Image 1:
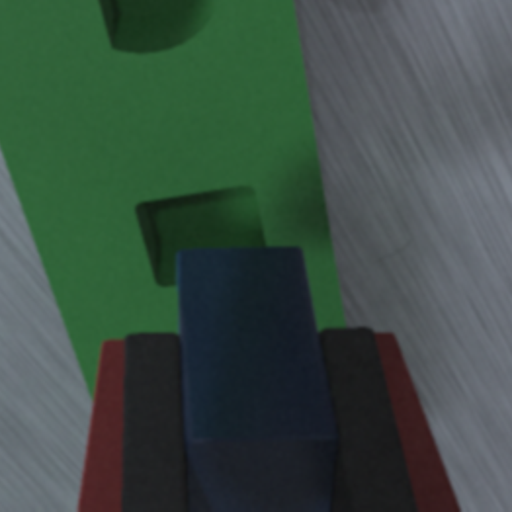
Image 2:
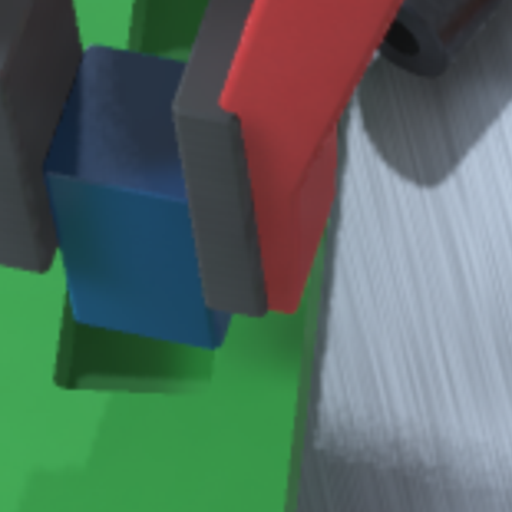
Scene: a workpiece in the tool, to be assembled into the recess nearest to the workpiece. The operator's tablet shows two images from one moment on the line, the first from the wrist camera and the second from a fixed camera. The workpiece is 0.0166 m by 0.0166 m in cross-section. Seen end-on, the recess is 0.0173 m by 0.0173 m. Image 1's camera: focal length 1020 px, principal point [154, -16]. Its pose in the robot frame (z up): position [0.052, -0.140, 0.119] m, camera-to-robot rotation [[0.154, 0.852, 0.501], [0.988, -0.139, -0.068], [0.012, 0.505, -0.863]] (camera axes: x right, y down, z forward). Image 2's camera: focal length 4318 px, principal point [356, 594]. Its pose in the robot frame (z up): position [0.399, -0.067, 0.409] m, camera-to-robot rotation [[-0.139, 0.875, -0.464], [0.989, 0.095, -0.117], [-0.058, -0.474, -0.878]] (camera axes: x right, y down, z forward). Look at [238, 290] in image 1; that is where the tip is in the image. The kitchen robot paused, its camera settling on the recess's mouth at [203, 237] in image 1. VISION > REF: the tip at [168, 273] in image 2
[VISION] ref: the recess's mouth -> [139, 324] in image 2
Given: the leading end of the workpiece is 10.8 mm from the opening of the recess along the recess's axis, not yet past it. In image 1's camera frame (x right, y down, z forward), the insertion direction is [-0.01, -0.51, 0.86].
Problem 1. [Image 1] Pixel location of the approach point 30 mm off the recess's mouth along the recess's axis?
[217, 419]
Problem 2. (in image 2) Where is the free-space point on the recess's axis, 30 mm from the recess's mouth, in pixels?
[109, 170]
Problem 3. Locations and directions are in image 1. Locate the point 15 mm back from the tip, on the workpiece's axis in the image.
[249, 384]
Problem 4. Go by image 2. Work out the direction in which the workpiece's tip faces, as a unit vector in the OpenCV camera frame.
[0.06, 0.47, 0.88]
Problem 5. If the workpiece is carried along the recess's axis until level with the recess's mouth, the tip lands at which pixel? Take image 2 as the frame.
[177, 326]
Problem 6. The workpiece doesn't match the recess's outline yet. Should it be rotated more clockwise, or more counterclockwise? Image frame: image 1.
It should be rotated more counterclockwise.
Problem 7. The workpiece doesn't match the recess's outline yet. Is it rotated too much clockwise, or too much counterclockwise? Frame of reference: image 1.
It's rotated too much clockwise.
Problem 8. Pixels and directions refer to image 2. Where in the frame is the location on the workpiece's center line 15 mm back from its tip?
[154, 195]
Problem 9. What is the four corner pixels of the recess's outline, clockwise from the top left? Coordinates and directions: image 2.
[70, 254], [226, 261], [209, 396], [51, 388]
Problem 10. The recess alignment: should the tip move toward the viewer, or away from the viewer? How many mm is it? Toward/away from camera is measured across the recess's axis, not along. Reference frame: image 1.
Away, 0.4 mm
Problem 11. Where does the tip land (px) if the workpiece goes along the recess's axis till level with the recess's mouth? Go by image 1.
[232, 233]
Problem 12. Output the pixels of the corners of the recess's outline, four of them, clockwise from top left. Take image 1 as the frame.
[132, 203], [253, 183], [271, 270], [157, 288]
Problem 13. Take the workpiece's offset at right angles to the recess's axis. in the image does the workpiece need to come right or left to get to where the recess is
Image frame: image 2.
left
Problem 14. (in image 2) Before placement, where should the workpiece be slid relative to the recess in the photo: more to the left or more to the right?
It should be slid more to the left.
